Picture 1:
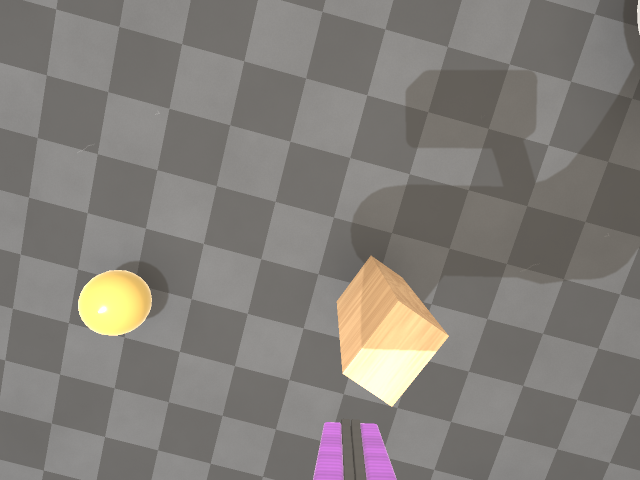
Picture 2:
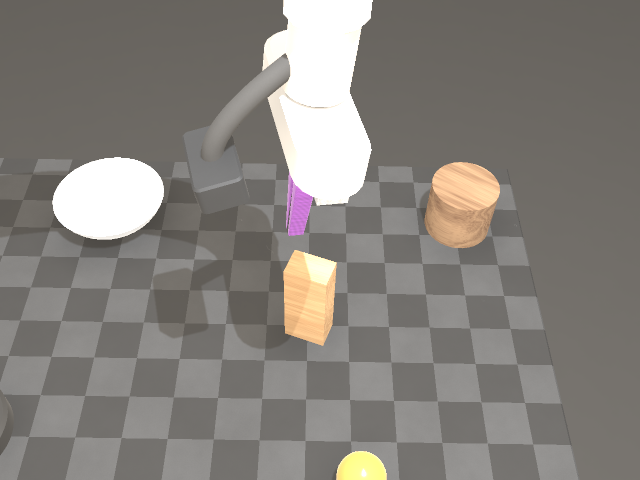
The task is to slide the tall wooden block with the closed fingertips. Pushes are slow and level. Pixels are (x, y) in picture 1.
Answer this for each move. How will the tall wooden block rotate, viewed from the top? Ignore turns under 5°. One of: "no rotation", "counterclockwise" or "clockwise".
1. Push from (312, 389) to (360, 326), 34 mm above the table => no rotation
